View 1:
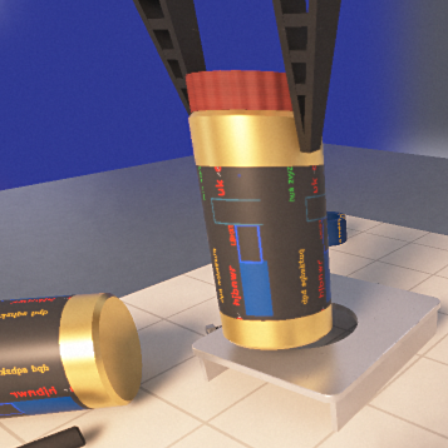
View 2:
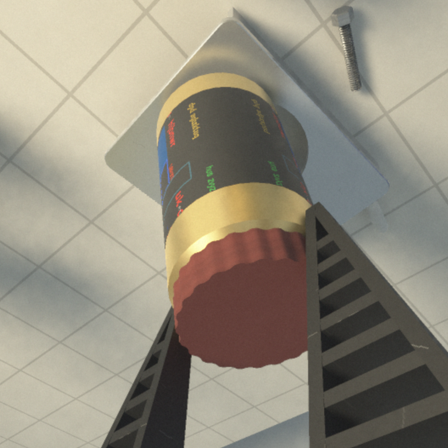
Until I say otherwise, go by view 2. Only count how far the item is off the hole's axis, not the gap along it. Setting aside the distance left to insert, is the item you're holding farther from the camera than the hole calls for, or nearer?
Nearer
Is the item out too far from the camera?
No
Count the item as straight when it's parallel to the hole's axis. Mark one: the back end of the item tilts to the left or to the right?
right
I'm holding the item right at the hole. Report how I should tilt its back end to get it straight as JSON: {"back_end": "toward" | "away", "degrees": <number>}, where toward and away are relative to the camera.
{"back_end": "toward", "degrees": 2}
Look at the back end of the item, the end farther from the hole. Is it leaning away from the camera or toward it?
Away
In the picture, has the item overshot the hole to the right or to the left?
It has overshot to the left.
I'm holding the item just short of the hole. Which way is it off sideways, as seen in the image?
Left.
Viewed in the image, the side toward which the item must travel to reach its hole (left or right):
Right
